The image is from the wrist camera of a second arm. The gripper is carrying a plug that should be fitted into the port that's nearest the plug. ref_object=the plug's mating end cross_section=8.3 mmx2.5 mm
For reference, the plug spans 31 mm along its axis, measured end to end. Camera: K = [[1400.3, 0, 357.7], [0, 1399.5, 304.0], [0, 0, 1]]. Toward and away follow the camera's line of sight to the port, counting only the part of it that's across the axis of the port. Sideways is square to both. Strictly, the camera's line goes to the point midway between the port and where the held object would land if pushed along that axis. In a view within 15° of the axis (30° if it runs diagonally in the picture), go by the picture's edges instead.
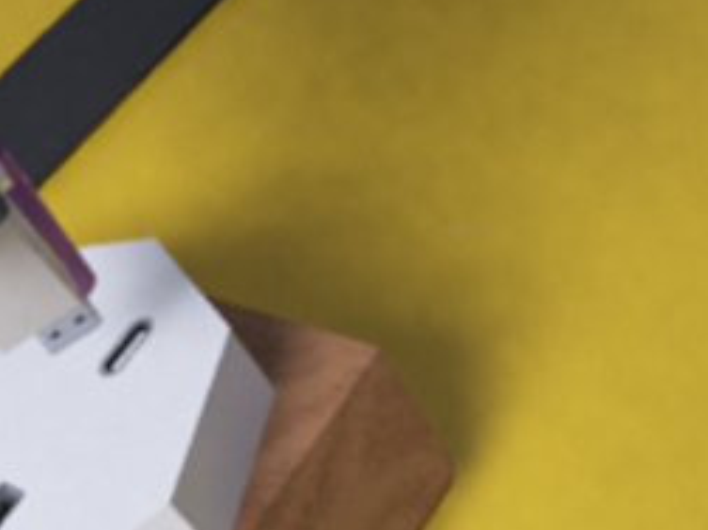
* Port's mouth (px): (126, 347)
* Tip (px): (75, 336)
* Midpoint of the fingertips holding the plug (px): (15, 271)
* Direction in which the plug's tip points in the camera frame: [0.30, 0.59, 0.75]
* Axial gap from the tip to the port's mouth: 10 mm
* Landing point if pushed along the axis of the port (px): (116, 383)
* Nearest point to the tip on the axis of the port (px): (86, 300)

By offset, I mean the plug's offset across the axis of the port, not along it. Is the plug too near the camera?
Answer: Yes

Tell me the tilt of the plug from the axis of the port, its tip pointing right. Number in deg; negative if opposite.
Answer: -2

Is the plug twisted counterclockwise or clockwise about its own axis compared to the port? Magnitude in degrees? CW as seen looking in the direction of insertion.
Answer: Clockwise, 27°

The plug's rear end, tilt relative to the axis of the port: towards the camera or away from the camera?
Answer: Towards

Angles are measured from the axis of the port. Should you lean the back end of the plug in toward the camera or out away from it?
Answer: away
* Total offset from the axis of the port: 6 mm
